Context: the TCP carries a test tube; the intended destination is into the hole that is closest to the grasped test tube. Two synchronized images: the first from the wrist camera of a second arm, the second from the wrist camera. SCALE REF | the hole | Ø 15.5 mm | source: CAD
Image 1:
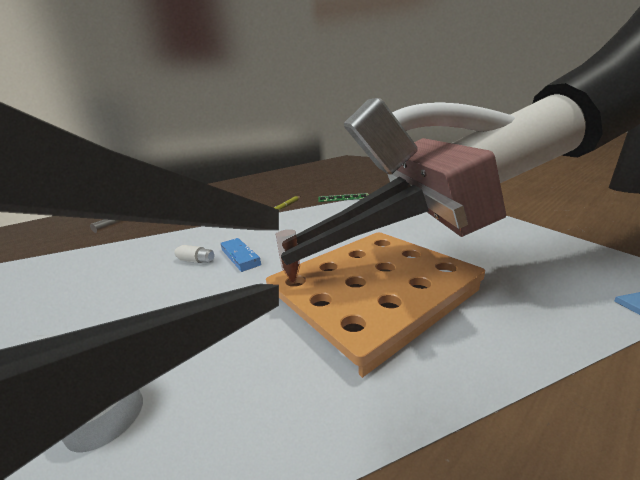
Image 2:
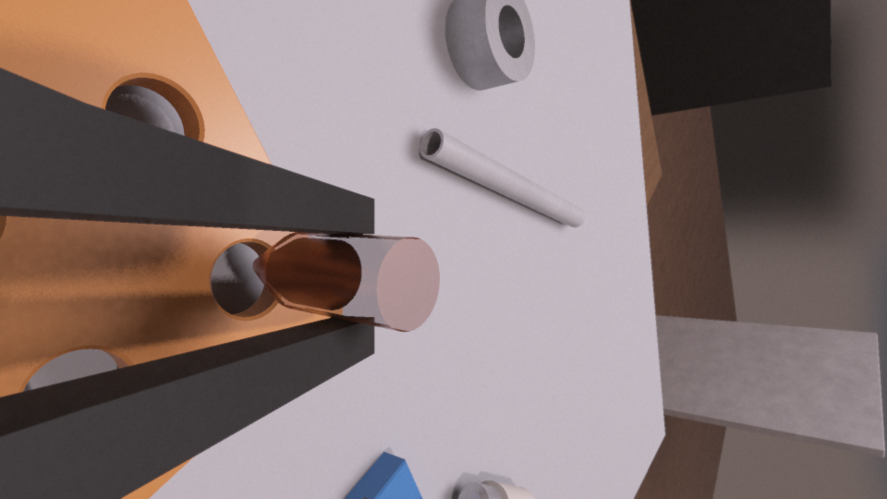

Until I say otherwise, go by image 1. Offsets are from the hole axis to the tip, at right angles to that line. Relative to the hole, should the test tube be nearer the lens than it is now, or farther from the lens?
Farther

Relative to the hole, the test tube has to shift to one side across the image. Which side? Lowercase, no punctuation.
right

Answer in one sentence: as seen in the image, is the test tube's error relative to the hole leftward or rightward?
Its error is leftward.

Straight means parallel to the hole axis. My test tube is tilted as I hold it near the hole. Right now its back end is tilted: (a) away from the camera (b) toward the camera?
a
